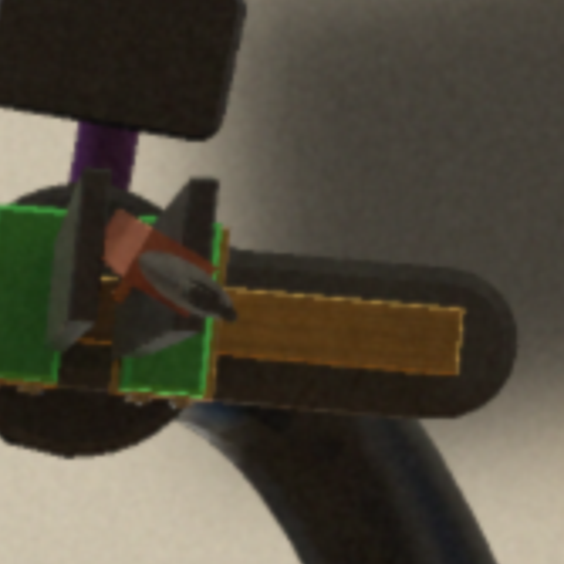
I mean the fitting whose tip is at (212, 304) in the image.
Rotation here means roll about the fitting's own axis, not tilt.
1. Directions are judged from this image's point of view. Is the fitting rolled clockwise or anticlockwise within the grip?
clockwise
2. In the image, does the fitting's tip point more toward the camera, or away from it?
toward
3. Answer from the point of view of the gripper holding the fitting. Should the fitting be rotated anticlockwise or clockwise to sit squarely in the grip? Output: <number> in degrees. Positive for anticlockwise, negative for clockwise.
-26
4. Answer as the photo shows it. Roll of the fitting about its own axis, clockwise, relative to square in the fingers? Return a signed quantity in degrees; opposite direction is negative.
26
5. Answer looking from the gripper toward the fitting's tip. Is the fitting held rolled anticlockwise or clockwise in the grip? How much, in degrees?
anticlockwise, 26 degrees
